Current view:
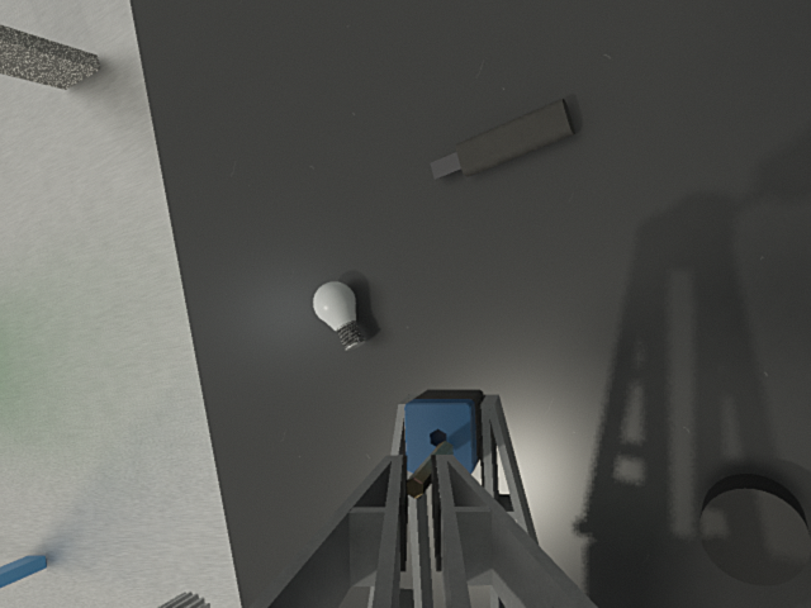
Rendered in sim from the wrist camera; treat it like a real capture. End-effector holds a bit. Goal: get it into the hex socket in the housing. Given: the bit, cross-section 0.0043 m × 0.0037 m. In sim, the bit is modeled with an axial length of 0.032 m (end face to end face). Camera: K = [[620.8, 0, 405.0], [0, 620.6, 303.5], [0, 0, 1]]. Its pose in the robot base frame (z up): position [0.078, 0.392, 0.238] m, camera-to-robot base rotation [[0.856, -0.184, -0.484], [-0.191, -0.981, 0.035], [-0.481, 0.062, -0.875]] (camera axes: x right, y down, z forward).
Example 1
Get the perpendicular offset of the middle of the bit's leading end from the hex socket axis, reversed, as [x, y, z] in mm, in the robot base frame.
[-1.9, 2.4, 0.5]
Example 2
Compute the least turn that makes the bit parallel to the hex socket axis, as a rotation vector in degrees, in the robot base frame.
[0, 0, 0]
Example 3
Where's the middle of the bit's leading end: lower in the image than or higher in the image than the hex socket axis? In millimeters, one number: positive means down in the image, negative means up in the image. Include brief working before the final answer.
Tip at [446, 449], hex socket at [438, 438]
Gap along the axis ≈ 2.3 mm
Pushed straight in, it lands at [447, 446]
Its miss has a component of 7.6 px down in the image
Scale that way ≈ 3.96 px/mm
Offset = 7.6 / 3.96 = 1.9 mm
Answer: +1.9
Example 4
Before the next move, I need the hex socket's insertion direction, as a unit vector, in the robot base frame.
[-0.25, 0.00, -0.97]
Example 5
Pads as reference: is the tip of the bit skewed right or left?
right
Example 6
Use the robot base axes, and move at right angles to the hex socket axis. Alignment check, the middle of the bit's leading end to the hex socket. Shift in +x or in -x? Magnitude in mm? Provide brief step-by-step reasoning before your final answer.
Move right ≈ -2.4 mm, along [0.95, -0.20, -0.24]
Move down in the image ≈ -1.9 mm, along [-0.19, -0.98, 0.05]
x: -2.4 × 0.95 + -1.9 × -0.19 = -1.9 mm
Answer: 1.9 mm -x
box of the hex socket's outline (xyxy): [429, 429, 446, 448]
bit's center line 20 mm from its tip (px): [427, 471]
